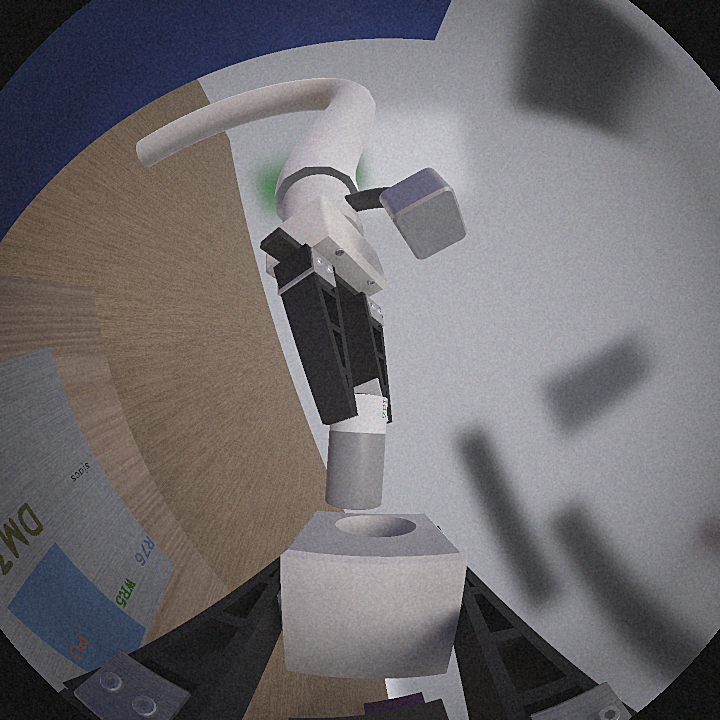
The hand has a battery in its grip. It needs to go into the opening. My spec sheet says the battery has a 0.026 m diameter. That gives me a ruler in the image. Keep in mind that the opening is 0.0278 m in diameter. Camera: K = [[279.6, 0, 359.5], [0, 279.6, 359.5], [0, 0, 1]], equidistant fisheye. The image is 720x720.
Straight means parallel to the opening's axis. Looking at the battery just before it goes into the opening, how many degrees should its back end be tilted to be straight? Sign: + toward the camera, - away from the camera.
-3°
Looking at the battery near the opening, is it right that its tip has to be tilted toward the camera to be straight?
Yes
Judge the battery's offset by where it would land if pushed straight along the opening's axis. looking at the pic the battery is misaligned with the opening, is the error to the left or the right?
to the left
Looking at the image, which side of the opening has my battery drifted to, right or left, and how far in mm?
Left, 9 mm
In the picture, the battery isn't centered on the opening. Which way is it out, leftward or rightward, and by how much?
Leftward, 9 mm
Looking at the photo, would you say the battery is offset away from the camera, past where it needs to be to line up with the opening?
Yes
